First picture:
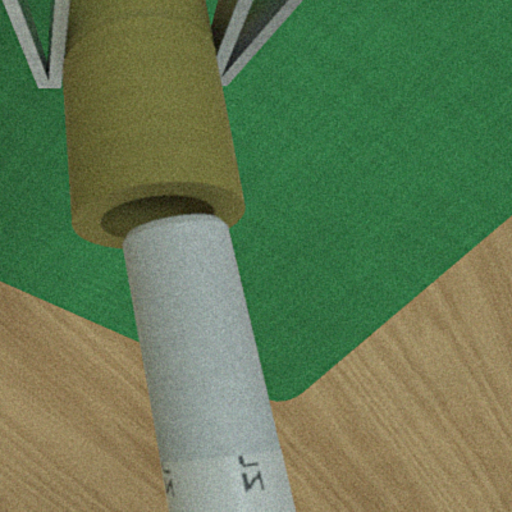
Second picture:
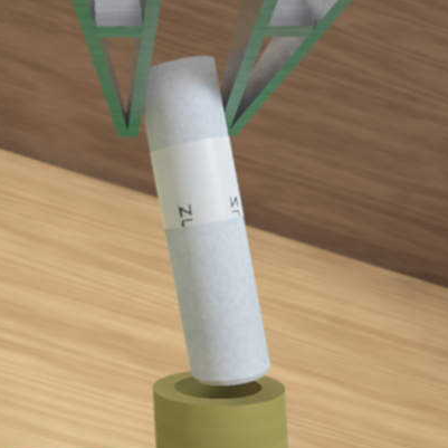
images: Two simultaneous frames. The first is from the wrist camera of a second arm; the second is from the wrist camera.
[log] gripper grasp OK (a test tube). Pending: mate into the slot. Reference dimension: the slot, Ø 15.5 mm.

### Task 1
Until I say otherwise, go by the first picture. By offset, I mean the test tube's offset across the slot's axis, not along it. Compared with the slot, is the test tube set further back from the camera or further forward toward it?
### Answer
Further forward
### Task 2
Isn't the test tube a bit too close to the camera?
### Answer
Yes
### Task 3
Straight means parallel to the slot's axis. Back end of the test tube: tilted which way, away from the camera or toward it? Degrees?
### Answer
Away from the camera, 7°
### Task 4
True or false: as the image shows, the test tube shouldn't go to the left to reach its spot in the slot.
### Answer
False
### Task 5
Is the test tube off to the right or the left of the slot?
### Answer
It's off to the right.
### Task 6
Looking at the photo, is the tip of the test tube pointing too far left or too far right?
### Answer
It's pointing too far left.
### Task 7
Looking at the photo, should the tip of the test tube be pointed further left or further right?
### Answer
It should be pointed further right.
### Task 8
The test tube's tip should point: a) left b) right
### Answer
b
